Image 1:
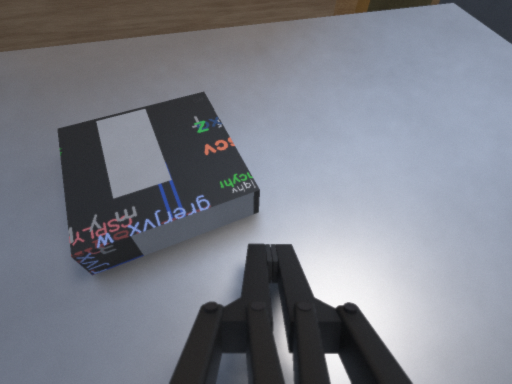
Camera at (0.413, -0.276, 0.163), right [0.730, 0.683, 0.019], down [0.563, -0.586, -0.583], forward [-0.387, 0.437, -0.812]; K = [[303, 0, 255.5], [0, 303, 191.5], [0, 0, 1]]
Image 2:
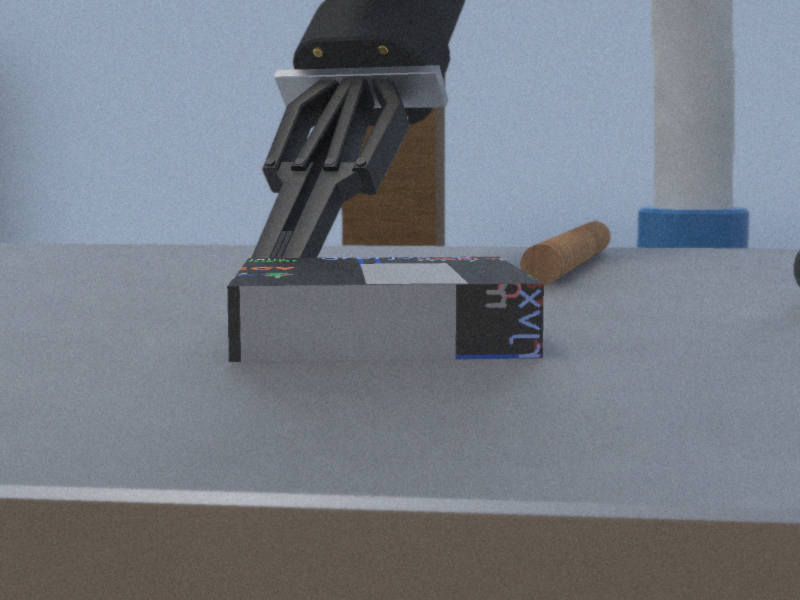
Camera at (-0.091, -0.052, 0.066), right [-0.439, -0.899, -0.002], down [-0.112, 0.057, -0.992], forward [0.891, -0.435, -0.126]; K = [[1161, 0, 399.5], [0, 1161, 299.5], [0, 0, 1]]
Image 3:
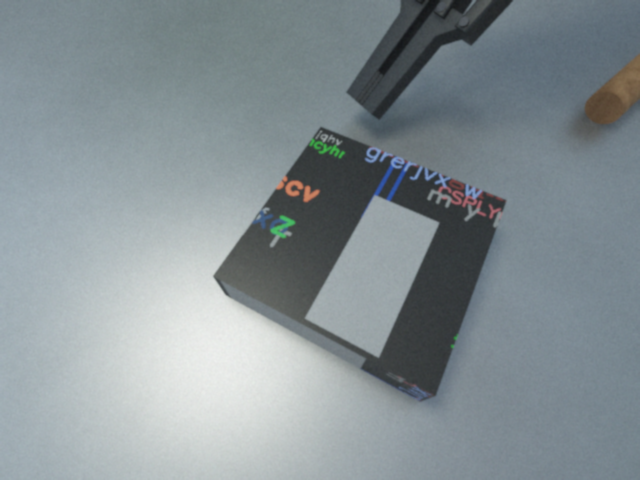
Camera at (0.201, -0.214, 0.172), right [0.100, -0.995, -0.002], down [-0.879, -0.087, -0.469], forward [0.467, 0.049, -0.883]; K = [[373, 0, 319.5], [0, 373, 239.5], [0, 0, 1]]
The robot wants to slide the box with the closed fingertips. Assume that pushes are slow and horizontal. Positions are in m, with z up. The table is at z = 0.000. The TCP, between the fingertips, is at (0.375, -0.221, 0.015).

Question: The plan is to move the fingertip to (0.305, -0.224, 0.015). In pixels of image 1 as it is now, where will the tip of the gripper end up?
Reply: (181, 183)

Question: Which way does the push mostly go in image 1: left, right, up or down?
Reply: left

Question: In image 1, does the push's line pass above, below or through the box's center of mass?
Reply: Through it

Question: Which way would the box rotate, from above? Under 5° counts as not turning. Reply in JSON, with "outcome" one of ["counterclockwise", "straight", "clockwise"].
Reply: {"outcome": "straight"}

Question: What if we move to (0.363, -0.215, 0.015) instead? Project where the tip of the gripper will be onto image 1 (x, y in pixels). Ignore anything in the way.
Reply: (260, 232)

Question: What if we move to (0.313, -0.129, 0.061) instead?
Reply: (298, 55)
